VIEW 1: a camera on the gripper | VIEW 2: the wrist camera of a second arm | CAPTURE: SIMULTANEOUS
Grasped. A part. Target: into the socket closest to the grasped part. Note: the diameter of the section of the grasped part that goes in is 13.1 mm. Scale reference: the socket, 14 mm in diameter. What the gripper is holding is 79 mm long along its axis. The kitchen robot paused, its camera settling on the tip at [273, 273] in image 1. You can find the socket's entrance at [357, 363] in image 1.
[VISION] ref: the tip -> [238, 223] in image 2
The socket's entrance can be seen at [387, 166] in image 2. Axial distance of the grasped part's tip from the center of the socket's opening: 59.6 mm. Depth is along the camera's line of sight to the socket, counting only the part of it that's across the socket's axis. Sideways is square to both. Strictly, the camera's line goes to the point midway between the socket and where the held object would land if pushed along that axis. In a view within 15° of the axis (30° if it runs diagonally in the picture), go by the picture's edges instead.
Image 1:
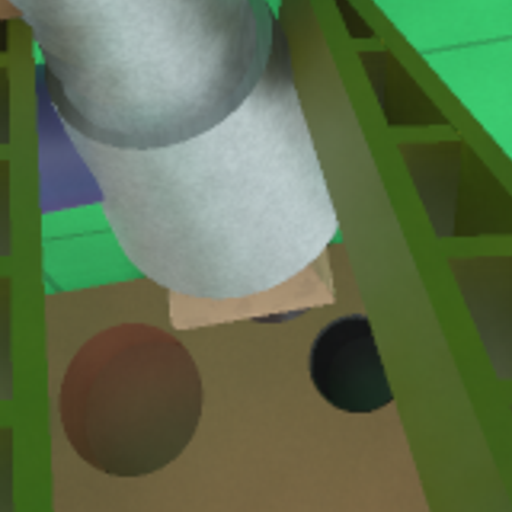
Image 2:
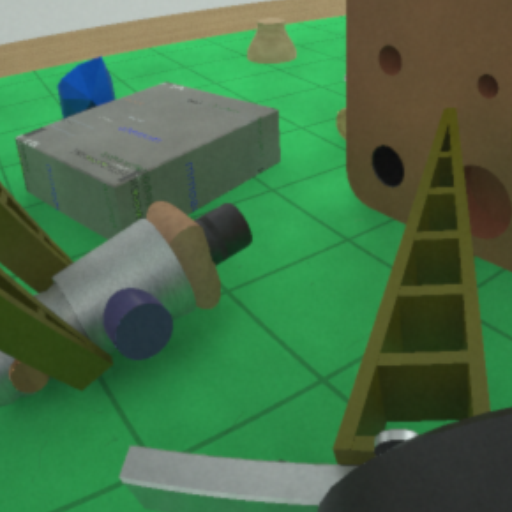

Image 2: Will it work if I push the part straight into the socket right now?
Not yet. Tilt the part's rear end 6° toward the top of the picture and 6° to the near side, pivoting on its tip. Move the part 2 mm toward the bottom of the picture and 1 mm to the far side. Then push it straight in.
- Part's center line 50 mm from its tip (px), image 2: [78, 316]
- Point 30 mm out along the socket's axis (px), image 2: [320, 196]
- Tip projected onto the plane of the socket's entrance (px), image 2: [387, 159]
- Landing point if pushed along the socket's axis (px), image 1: [361, 380]
